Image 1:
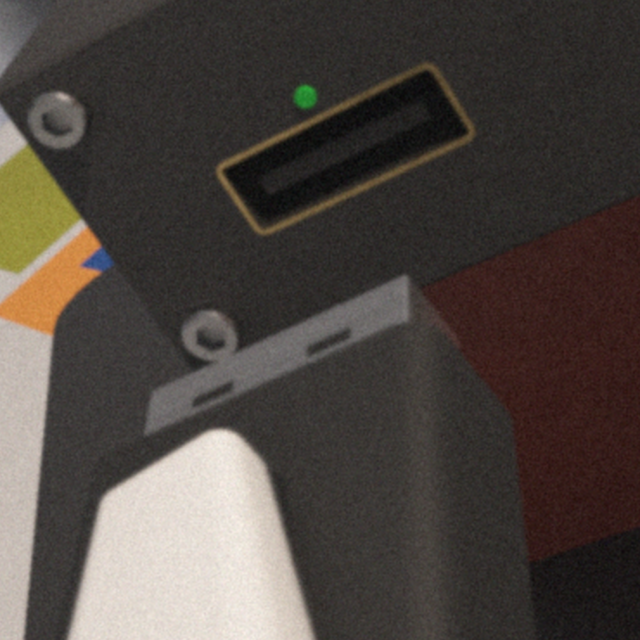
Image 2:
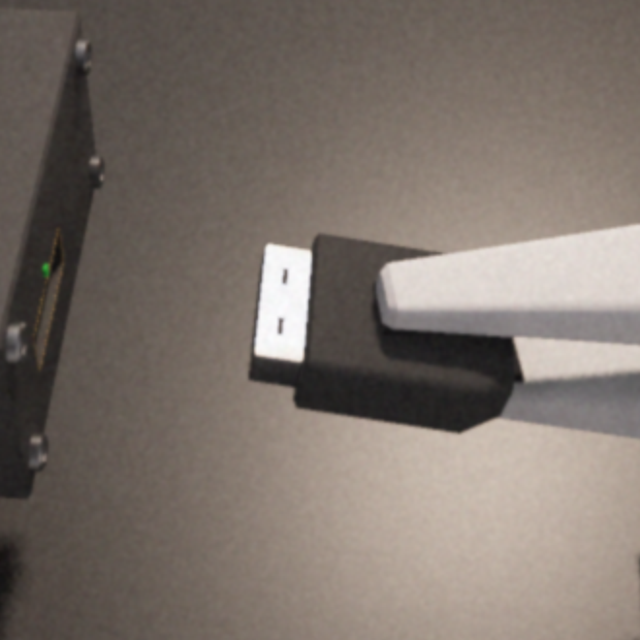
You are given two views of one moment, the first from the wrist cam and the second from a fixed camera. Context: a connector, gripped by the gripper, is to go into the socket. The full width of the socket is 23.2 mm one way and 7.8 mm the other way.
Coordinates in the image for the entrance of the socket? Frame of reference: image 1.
[342, 152]
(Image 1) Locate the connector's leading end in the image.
[300, 365]
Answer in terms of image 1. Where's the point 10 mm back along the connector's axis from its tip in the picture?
[294, 469]
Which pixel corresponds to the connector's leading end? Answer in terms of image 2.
[256, 311]
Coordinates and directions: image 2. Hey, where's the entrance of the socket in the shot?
[49, 298]
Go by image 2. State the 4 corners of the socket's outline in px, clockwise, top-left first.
[58, 229], [63, 260], [39, 369], [34, 339]
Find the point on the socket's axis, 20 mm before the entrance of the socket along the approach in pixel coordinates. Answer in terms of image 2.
[171, 305]
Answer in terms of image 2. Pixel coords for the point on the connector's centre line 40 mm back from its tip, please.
[503, 350]
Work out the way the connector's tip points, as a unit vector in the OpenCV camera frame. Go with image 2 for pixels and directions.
[-0.99, -0.16, 0.00]
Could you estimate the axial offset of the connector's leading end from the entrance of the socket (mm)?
33.7 mm
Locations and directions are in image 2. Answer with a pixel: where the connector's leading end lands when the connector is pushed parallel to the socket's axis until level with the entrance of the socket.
[49, 298]
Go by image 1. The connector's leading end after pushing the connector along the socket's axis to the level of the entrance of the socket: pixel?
[342, 152]
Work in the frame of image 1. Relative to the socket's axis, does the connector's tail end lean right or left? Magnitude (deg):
Right, 5°
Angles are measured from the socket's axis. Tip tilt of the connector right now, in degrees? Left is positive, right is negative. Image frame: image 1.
+5°
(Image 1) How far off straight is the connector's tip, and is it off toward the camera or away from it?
6°, toward the camera
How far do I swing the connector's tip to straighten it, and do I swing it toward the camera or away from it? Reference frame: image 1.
6°, away from the camera
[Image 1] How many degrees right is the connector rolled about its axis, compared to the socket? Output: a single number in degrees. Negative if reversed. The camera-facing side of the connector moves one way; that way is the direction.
-2
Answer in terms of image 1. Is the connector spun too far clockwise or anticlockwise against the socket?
anticlockwise
